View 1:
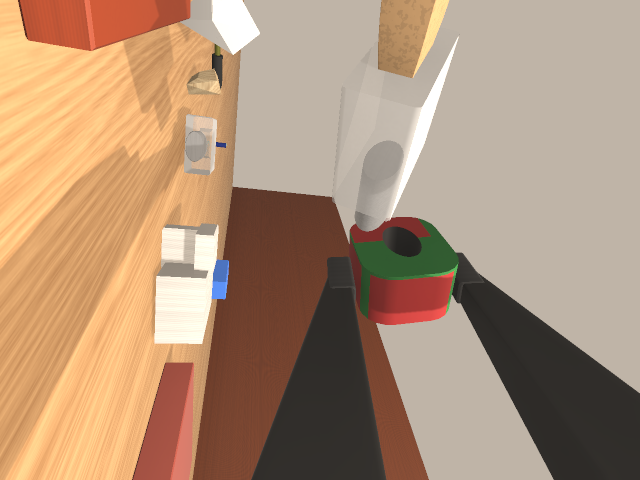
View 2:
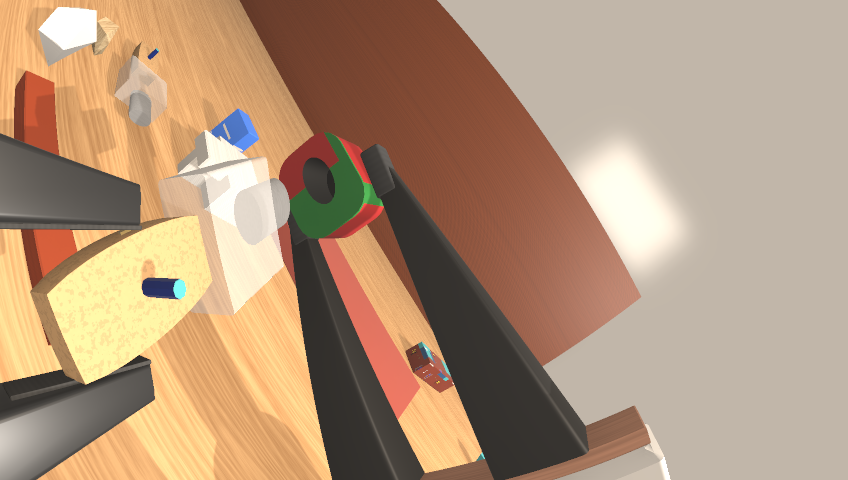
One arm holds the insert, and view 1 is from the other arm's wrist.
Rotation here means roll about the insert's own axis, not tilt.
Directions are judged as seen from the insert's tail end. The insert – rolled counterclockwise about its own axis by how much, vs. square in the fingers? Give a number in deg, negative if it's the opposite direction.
+2

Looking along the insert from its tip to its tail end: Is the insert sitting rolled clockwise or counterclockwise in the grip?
clockwise
